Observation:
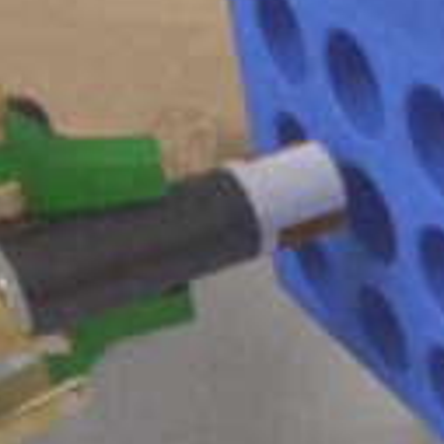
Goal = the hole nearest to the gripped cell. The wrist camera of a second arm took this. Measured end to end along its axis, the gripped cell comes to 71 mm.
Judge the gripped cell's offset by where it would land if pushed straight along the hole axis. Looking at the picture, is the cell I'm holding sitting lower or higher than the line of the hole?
higher
